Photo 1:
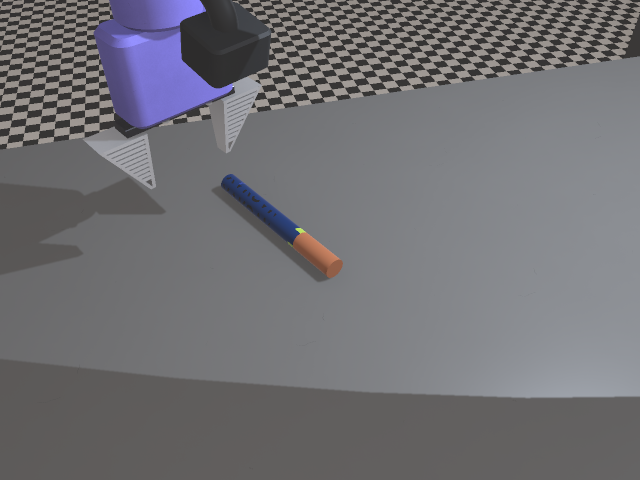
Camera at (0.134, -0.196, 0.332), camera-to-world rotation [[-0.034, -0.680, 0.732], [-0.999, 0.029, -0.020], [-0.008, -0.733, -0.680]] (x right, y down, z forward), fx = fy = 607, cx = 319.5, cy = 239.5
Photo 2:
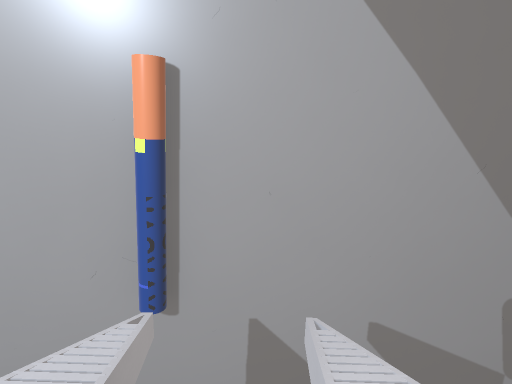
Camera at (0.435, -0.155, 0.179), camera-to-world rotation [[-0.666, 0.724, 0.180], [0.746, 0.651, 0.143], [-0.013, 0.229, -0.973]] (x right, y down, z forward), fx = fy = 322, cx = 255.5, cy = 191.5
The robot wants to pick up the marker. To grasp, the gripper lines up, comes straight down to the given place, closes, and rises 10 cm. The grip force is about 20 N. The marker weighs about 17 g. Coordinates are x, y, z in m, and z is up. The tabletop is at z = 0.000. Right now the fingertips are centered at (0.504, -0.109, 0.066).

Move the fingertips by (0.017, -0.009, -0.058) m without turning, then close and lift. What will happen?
A finger hits the marker on the way in.
